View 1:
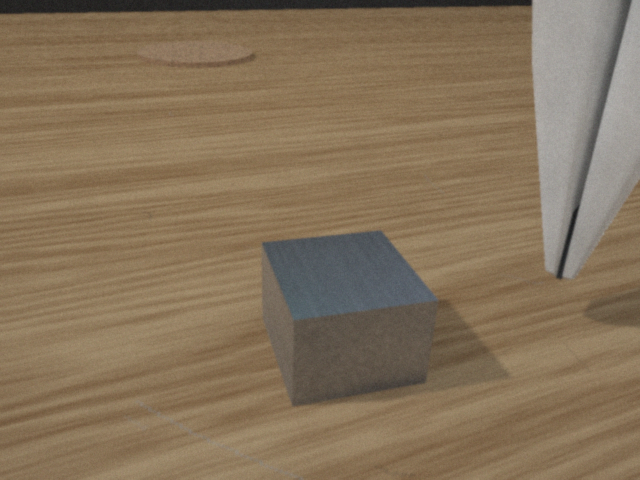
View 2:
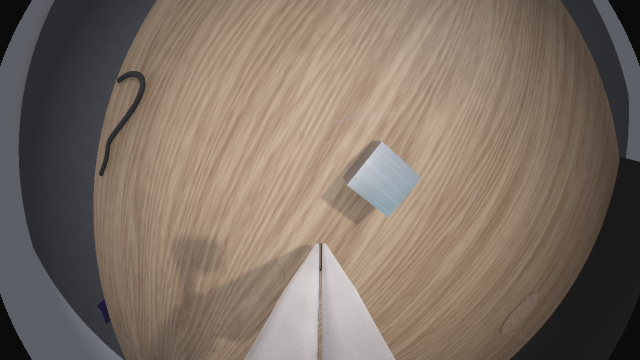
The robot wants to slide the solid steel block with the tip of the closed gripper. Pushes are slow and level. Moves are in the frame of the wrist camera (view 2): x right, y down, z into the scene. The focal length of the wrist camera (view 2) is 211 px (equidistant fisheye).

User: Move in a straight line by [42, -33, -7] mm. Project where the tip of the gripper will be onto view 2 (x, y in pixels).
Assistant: [382, 203]

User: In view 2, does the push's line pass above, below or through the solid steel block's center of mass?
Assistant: Below it

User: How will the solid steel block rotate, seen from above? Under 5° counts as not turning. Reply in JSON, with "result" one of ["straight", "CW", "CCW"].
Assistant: {"result": "CCW"}
